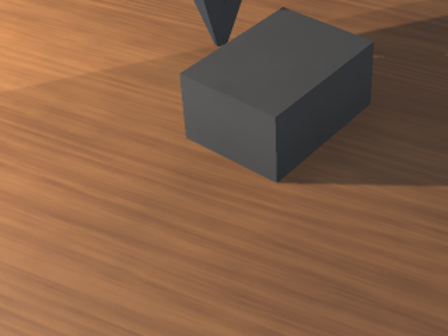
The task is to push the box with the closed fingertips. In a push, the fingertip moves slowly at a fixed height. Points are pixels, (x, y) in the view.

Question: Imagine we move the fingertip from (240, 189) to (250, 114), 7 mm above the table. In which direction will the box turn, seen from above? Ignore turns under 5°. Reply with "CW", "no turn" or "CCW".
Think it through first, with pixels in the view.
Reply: In the view, it goes mostly up.
The center of mass is at (280, 89). Projected to the push's height, it's at (280, 112).
The push's line passes left of the center of mass.
Pushing up, left of the center of mass, turns it clockwise.
Answer: CW
